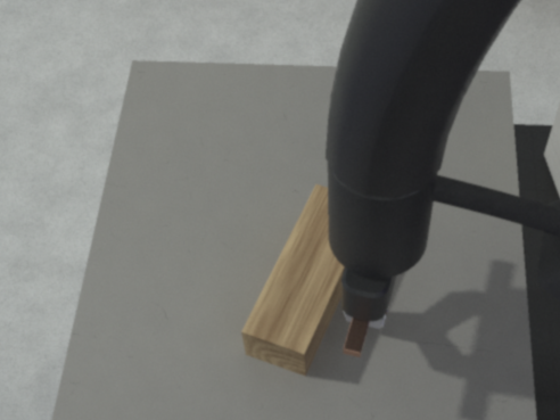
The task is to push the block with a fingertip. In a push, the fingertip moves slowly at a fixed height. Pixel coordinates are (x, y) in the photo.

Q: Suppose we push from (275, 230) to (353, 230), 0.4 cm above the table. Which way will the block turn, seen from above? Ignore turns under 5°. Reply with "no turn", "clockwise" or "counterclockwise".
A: clockwise
